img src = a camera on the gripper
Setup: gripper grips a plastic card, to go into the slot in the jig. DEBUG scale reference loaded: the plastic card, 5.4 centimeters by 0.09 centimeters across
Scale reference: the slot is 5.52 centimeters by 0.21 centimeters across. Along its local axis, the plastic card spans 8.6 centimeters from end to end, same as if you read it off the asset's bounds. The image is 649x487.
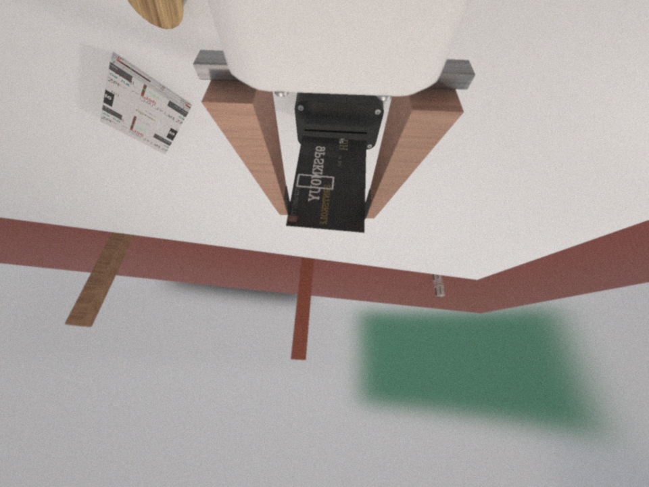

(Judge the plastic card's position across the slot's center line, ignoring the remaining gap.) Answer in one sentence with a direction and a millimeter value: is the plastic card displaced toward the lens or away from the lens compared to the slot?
It is displaced 5.0 mm toward the lens.
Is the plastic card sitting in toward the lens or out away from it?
in
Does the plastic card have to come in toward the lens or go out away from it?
out
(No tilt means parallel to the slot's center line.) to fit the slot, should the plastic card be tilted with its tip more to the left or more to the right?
left
